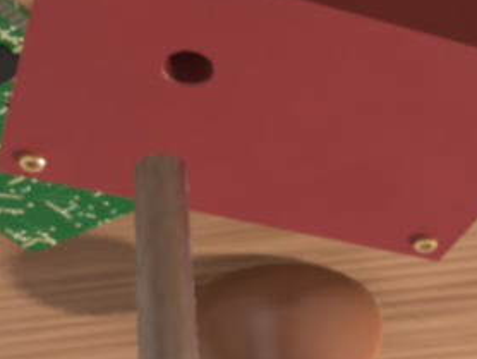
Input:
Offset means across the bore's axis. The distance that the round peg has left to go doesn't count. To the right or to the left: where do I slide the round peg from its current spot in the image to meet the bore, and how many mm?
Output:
To the right, 2 mm
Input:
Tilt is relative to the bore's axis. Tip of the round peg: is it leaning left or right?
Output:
Left.
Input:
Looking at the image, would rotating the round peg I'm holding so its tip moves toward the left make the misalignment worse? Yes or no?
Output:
Yes
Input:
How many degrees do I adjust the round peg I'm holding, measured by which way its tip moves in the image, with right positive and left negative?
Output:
7°
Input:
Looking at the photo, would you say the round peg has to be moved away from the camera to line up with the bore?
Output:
Yes
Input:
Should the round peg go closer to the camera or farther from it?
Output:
Farther
